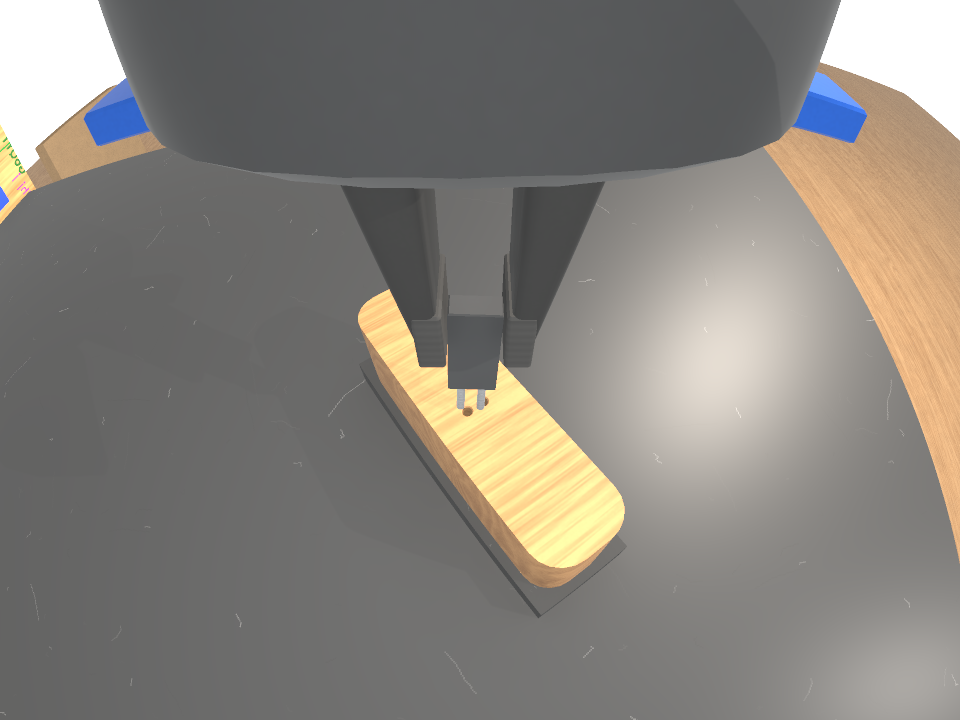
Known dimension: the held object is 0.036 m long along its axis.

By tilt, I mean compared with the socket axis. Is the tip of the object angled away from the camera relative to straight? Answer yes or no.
no
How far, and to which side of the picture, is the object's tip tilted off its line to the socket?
5.3° to the left
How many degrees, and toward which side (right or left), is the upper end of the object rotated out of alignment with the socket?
5.3° to the right
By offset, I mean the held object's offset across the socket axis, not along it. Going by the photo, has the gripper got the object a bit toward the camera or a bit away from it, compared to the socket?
A bit toward the camera, 1 mm.
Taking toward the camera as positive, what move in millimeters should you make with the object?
-1 mm
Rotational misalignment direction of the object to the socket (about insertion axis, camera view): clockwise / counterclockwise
clockwise
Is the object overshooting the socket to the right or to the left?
left
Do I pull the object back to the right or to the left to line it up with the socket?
right
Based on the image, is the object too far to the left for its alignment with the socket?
Yes
